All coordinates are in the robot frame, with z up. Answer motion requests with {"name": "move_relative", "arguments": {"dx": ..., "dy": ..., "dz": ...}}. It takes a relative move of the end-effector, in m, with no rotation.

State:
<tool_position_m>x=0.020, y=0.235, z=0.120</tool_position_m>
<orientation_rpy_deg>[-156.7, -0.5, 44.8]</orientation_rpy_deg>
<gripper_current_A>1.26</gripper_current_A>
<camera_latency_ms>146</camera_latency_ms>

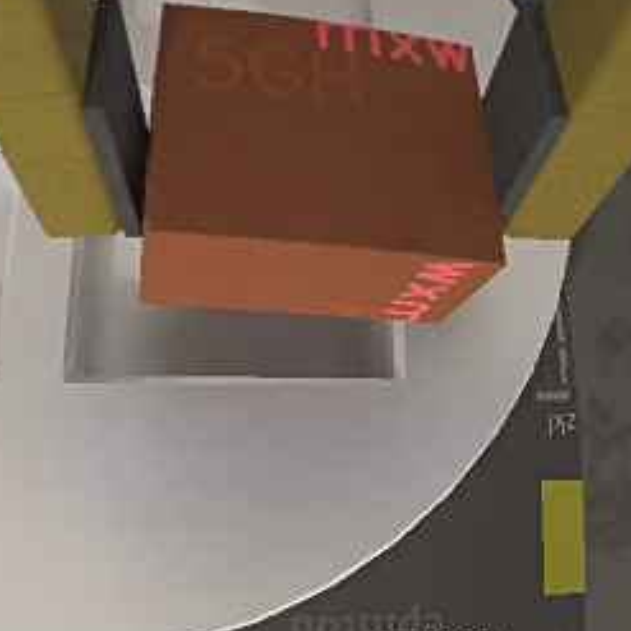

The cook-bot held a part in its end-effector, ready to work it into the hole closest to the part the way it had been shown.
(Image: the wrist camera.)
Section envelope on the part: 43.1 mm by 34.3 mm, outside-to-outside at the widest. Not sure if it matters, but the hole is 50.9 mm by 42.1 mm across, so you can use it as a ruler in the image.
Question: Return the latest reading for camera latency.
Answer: 146 ms
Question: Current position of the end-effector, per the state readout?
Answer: x=0.020, y=0.235, z=0.120
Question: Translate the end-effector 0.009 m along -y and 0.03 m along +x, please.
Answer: {"name": "move_relative", "arguments": {"dx": 0.030, "dy": -0.009, "dz": 0.000}}
